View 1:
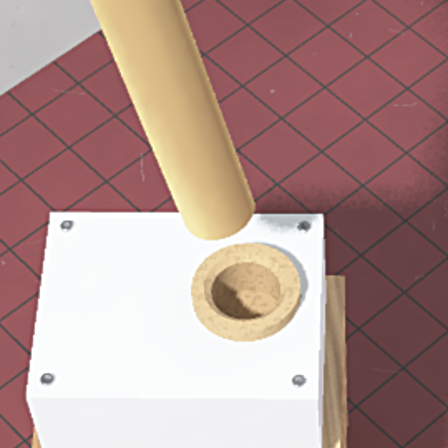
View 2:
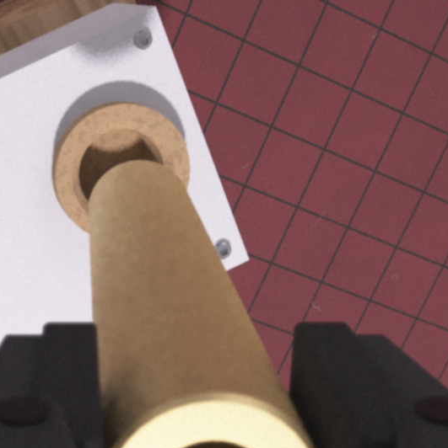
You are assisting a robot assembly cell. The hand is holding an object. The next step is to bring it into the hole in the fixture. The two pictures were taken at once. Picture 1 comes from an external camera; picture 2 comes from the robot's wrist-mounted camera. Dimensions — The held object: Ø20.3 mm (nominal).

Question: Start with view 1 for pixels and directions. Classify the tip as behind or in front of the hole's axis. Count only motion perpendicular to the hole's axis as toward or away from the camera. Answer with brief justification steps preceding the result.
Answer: View 1: tip at [219, 212], hole at [245, 286]
View 2: tip at [139, 211], hole at [123, 174]
Let g be the gap along the axis, d the offset away from view 1's camera, and s the offset to the right in view 1
s ≈ -5.0 mm
In view 1 it looks 21.1 mm out along the axis: 0.57 g + 0.82 d + 0.01 s = 21.1
In view 2 it looks 6.7 mm out along the axis: 0.3 g - 0.89 d + 0.35 s = 6.7
Solving: g = 34.2 mm, d = 2.0 mm
Answer: Behind
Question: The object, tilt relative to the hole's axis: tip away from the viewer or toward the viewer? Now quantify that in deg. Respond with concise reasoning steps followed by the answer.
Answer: Tip at [219, 212]
50 mm back along its center line: [169, 85]
If it were straight, that would be at [205, 93]
The difference has a component of 14.2 px away from the viewer
At about 2.97 px/mm, that's 14.2 / 2.97 = 4.8 mm
Its back end leans asin(4.8 / 50) = 6° that way, so its tip points toward the viewer
Answer: Toward, 6 deg
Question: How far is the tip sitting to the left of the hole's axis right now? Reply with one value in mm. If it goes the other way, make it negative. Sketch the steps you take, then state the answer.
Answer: Tip at [219, 212], hole at [245, 286]
Gap along the axis ≈ 33.9 mm
Pushed straight in, it lands at [227, 282]
Its miss has a component of 17.3 px to the left
Scale that way ≈ 3.42 px/mm
Offset = 17.3 / 3.42 = 5.1 mm
Answer: 5.1
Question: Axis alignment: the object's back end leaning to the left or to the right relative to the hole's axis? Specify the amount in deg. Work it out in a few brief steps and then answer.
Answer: Tip at [219, 212]
50 mm back along its center line: [169, 85]
If it were straight, that would be at [205, 93]
The difference has a component of 35.1 px to the left
At about 3.94 px/mm, that's 35.1 / 3.94 = 8.9 mm
Its back end leans asin(8.9 / 50) = 10° that way, so its tip points to the right
Answer: Left, 10 deg
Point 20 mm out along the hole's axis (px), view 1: [241, 246]
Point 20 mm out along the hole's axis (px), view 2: [147, 191]
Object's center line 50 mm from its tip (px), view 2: [159, 289]
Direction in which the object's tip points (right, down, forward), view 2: [0.00, -0.34, 0.94]
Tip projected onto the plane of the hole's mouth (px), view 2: [100, 179]
